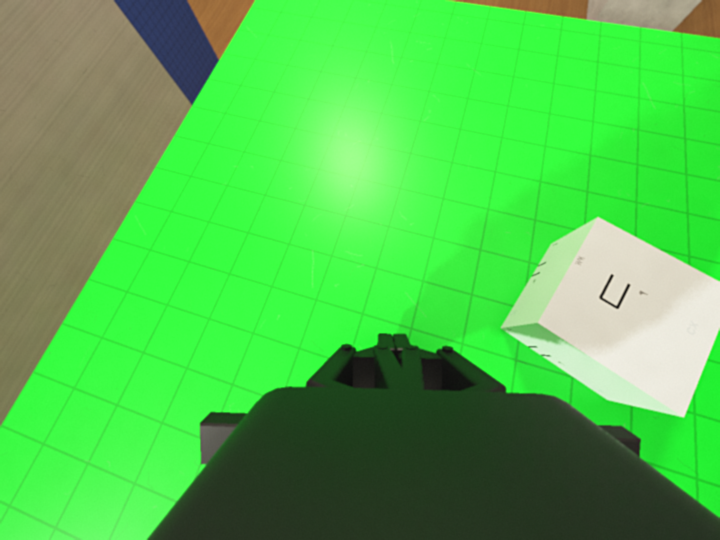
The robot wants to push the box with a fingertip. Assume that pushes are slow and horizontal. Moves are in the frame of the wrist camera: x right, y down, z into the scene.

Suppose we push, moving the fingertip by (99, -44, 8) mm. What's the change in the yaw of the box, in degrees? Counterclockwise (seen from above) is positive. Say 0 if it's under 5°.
-45

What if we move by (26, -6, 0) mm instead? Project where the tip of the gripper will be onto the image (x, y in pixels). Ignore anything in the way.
(443, 341)

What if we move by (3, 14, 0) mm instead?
(397, 381)
